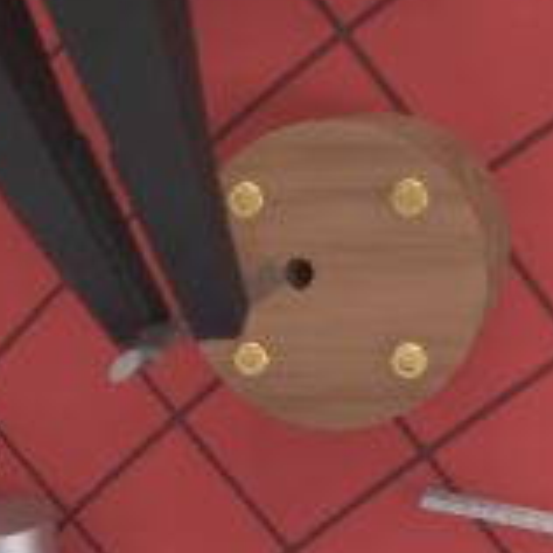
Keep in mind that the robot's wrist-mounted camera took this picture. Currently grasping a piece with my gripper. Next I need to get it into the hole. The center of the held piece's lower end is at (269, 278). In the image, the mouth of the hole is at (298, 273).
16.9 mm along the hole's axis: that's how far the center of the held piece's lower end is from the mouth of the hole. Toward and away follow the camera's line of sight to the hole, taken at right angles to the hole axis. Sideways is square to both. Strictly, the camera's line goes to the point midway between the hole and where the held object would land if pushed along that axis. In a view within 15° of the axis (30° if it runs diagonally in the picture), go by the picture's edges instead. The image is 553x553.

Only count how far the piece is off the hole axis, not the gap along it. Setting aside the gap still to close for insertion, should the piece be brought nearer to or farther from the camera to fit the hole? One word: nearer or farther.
farther

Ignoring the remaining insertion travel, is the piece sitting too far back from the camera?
No.
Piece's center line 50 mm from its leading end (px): (147, 351)
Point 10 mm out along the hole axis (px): (281, 284)
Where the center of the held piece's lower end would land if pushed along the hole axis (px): (298, 261)
